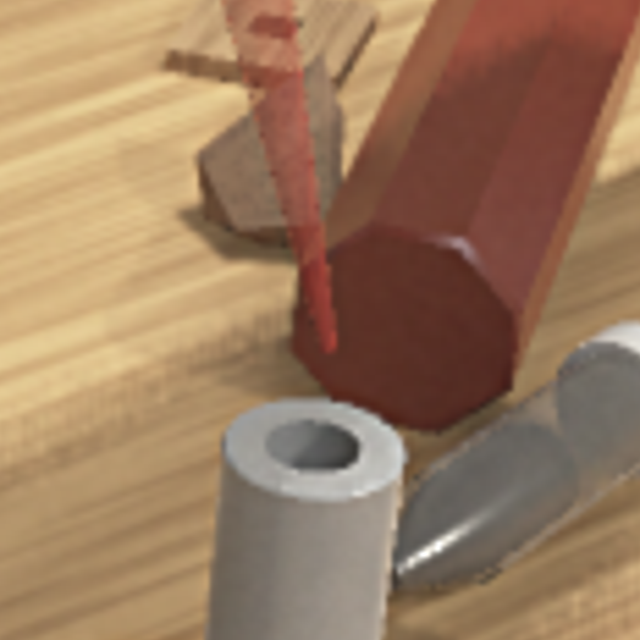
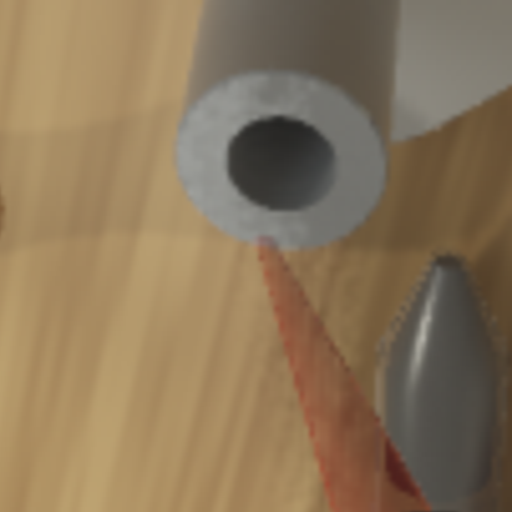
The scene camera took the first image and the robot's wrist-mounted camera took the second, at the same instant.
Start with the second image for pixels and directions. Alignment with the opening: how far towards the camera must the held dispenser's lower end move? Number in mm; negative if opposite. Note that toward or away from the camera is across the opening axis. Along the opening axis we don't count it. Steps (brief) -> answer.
The second image: tip at (264, 242), opening at (281, 164)
The first image: tip at (329, 350), opening at (313, 446)
Let g be the gap along the axis, d the offset away from the second image's camera, and s the offset to the right in the second image
s ≈ -0.7 mm
In the second image it looks 8.1 mm out along the axis: 0.56 g + 0.83 d = 8.1
In the first image it looks 11.7 mm out along the axis: 0.84 g + 0.41 d + 0.35 s = 11.7
Solving: g = 14.1 mm, d = 0.2 mm
So: 0.2

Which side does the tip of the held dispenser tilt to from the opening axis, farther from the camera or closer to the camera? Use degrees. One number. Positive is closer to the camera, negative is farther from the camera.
-5

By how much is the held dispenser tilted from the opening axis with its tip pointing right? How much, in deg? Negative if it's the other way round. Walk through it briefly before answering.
Tip at (264, 242)
30 mm back along its center line: (338, 414)
If it were straight, that would be at (238, 431)
The difference has a component of 96.2 px right
At about 10.82 px/mm, that's 96.2 / 10.82 = 8.9 mm
Its rear end leans asin(8.9 / 30) = 17° that way, so its tip points left
So: -17
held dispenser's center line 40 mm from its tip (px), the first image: (265, 37)
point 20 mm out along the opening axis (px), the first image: (328, 306)
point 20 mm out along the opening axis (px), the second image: (266, 276)
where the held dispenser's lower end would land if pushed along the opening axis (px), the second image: (274, 165)
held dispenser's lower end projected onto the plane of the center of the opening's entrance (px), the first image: (318, 448)
